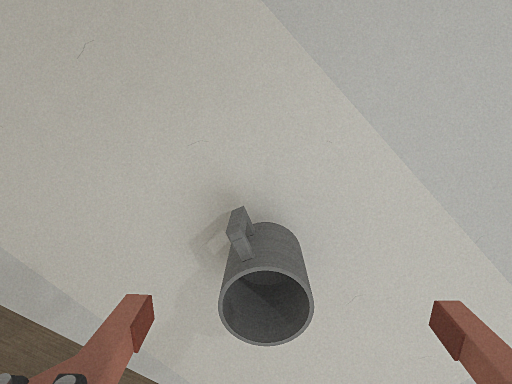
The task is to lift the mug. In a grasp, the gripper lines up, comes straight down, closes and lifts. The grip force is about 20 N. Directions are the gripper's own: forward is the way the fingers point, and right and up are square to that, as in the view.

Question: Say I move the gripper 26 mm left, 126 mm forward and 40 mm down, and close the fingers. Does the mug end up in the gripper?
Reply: Yes.

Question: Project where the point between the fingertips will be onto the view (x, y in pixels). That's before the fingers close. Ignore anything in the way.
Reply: (242, 240)
